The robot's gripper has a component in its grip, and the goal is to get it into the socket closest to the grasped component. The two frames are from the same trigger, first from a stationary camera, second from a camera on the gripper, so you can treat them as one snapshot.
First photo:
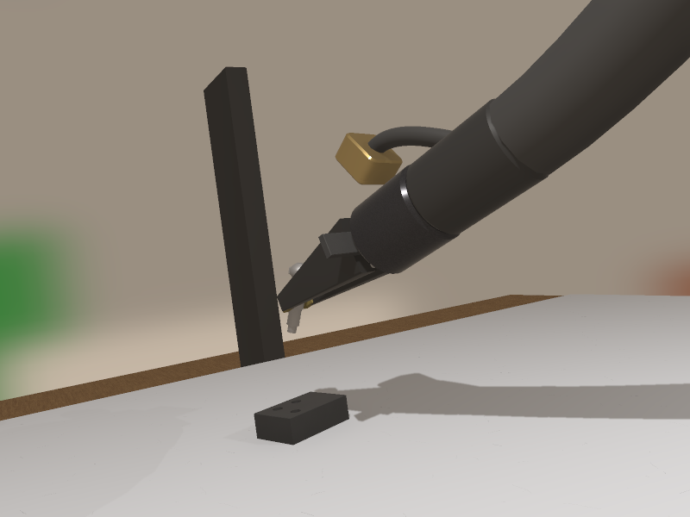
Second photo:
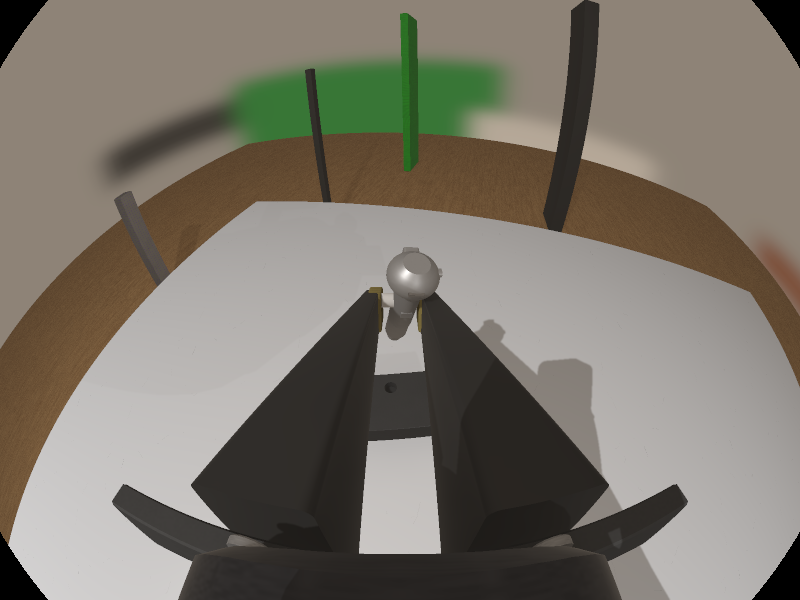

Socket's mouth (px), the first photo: (296, 401)
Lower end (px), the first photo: (291, 332)
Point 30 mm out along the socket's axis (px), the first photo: (291, 368)
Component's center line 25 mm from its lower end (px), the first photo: (296, 305)
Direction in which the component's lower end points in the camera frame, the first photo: [-0.17, 0.98, 0.07]
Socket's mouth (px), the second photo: (390, 387)
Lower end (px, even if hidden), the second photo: (394, 334)
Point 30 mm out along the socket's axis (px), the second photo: (388, 365)
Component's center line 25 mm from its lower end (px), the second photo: (401, 312)
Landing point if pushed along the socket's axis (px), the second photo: (397, 387)
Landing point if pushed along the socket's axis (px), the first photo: (300, 400)
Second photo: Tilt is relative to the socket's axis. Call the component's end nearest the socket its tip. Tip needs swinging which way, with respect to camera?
Toward the camera.
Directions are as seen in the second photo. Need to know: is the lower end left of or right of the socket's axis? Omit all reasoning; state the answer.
Right
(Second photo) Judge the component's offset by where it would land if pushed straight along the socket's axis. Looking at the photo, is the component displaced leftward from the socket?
No
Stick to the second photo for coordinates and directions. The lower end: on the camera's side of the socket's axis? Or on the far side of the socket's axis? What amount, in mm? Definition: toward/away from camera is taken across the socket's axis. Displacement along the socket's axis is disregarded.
0.8 mm to the camera's side
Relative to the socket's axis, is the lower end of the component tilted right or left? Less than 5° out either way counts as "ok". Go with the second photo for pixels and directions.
Left
